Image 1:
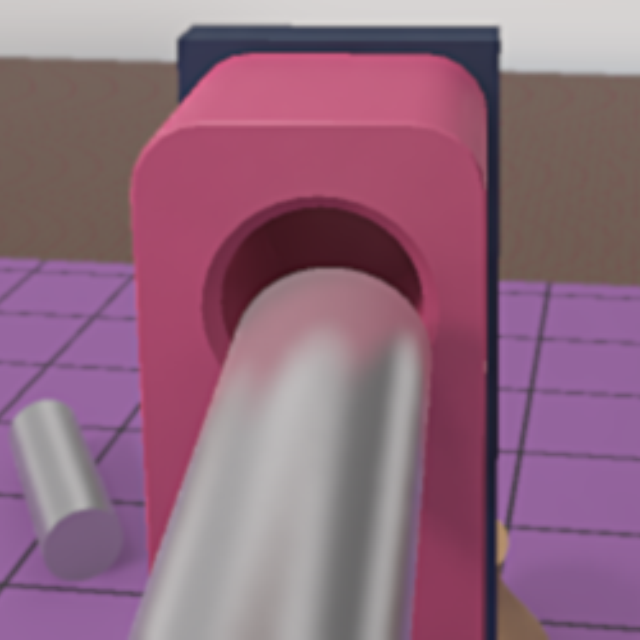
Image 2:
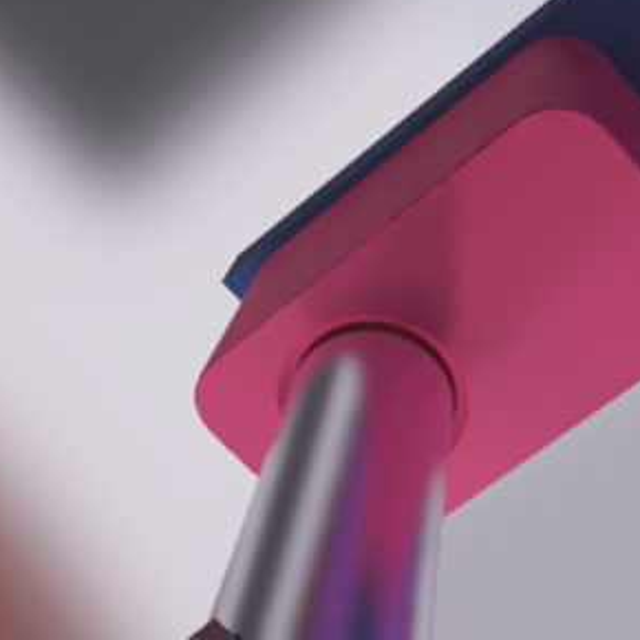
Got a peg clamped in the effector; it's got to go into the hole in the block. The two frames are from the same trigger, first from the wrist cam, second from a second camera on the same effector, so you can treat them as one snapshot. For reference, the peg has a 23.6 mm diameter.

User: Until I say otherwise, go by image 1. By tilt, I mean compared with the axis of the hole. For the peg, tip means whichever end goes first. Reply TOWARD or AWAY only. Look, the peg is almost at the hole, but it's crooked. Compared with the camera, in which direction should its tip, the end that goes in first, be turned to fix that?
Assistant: AWAY
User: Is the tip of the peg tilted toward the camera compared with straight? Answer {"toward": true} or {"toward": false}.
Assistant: {"toward": true}
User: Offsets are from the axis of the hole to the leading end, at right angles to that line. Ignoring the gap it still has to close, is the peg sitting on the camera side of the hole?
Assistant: No
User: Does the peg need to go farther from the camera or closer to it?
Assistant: Closer to the camera, by 3 mm.
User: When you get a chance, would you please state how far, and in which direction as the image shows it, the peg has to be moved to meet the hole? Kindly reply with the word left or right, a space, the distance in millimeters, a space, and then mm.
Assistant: left 3 mm
